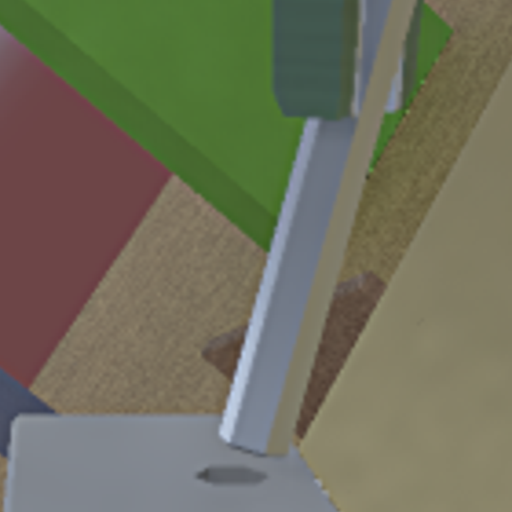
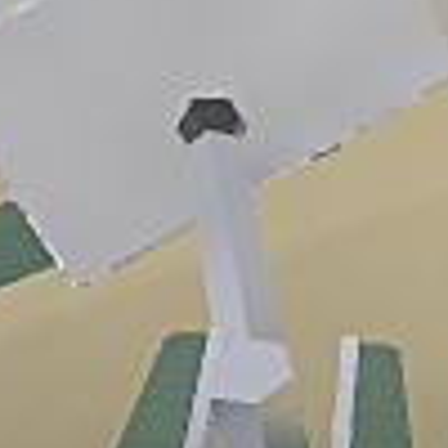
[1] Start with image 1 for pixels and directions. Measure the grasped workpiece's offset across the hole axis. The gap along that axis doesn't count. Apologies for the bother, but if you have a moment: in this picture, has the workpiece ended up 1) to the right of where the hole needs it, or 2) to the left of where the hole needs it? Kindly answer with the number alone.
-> 1
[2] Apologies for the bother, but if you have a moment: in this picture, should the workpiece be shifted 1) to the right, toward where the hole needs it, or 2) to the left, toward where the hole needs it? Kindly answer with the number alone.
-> 2
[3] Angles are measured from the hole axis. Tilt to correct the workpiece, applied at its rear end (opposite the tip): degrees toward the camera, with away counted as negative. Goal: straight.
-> 5°
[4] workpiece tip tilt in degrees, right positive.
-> -14
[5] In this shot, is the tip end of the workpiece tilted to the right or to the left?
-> It's tilted to the left.
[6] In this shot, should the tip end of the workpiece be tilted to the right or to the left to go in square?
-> It should be tilted to the right.
